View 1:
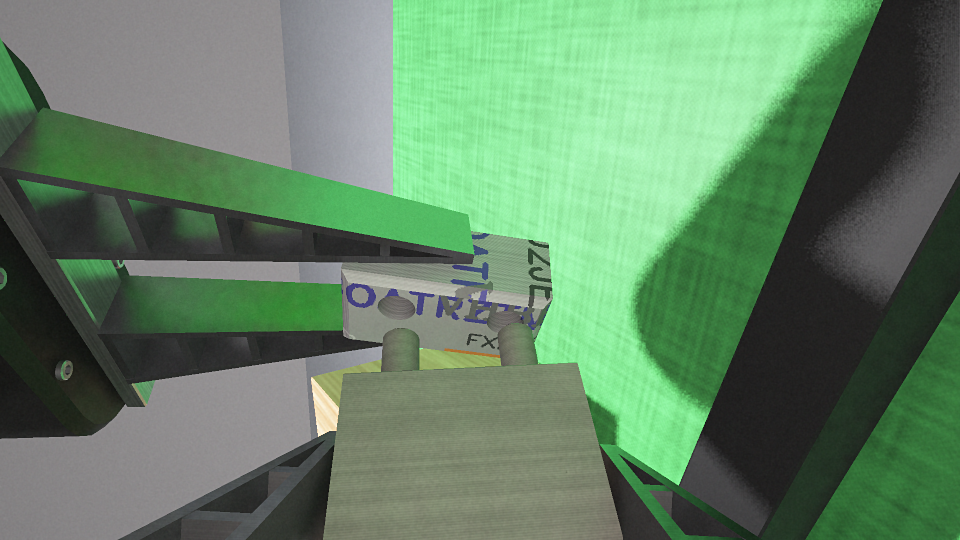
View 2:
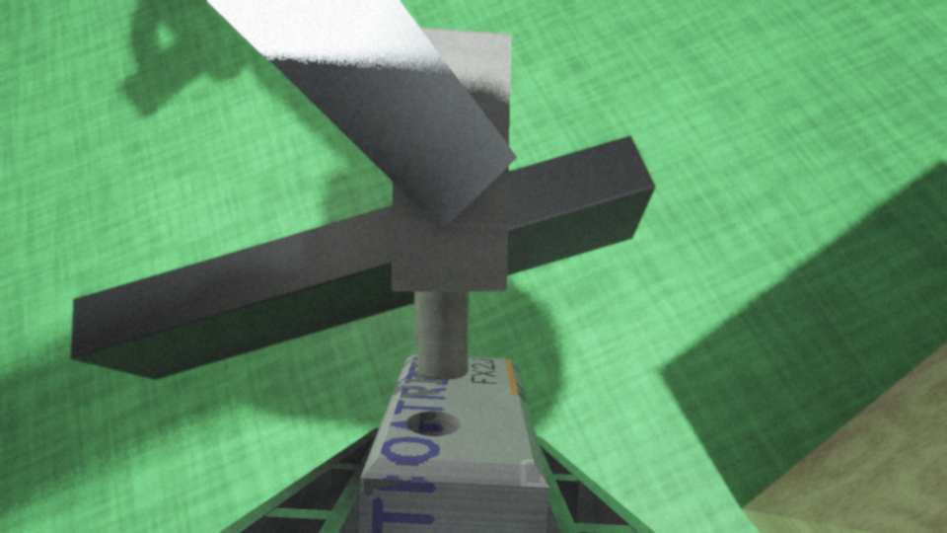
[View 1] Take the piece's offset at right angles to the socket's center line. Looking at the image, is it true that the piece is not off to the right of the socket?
No

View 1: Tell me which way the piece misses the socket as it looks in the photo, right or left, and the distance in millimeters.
Right, 2 millimeters

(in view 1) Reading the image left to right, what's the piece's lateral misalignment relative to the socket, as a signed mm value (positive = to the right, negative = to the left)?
+2 mm

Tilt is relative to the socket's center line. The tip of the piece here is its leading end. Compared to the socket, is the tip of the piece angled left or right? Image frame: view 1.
Left.

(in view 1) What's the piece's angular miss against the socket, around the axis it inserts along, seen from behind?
7.4 degrees counterclockwise

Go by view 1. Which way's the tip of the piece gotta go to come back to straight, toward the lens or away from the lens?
Toward

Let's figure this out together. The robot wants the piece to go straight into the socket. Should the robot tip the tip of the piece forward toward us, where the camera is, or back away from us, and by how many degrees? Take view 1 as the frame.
Forward toward us, 1.9 degrees.
